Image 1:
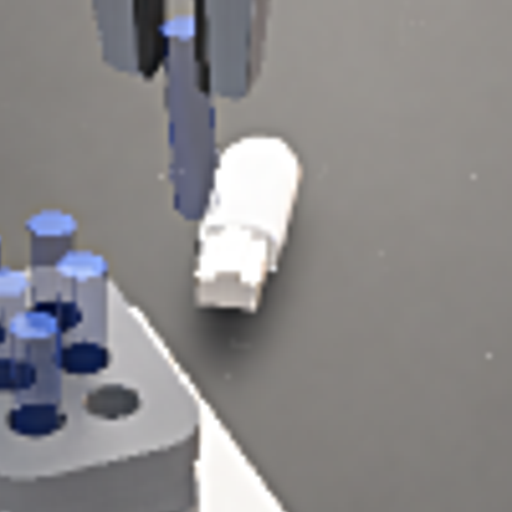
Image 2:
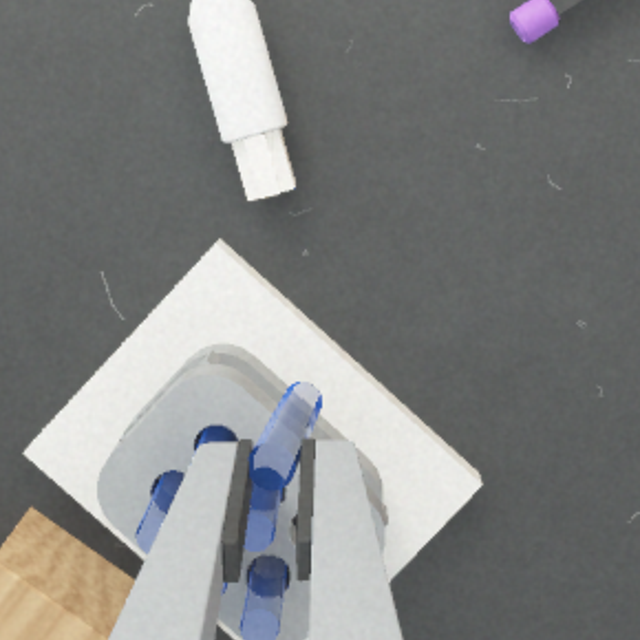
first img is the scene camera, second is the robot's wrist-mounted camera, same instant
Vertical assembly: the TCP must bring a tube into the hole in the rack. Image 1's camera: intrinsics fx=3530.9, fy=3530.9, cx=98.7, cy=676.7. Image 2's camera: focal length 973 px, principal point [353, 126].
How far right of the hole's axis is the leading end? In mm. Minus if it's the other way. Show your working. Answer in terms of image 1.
Leading end at [197, 209], hole at [112, 401]
Gap along the axis ≈ 18.1 mm
Pushed straight in, it lands at [196, 294]
Its miss has a component of 83.3 px right
Scale that way ≈ 5.61 px/mm
Offset = 83.3 / 5.61 = 14.8 mm
So: 14.8
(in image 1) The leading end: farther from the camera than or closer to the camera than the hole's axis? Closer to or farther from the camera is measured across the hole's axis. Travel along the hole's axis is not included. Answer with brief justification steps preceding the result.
Image 1: leading end at [197, 209], hole at [112, 401]
Image 2: leading end at [303, 399], hole at [311, 531]
Let g be the gap along the axis, d the offset away from image 1's camera, and s the offset to the right in image 1
s ≈ 14.9 mm
In image 1 it looks 34.1 mm out along the axis: 0.82 g + 0.58 d - 0.01 s = 34.1
In image 2 it looks -24.4 mm out along the axis: 0.45 g - 0.77 d - 0.45 s = -24.4
Solving: g = 18.1 mm, d = 33.5 mm
So: farther
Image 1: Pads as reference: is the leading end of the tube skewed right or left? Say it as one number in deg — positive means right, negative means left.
7
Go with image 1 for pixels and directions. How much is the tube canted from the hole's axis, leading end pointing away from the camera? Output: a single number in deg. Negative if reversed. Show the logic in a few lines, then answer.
If it were straight, the tube would be seen about 58° from end-on
It's seen about 62° from end-on
Its tail end leans 62 - 58 = 4° farther from the camera, so its leading end points closer to the camera
So: -4
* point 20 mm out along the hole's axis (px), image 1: [111, 305]
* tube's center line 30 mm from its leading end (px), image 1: [187, 56]
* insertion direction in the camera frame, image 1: [0.00, 0.77, 0.64]
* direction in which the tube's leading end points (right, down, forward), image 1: [0.08, 0.81, 0.58]
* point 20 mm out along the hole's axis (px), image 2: [306, 579]
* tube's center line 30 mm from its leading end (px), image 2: [277, 454]
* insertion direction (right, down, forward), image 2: [0.00, -0.07, 1.00]
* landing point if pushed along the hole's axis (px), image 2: [308, 370]
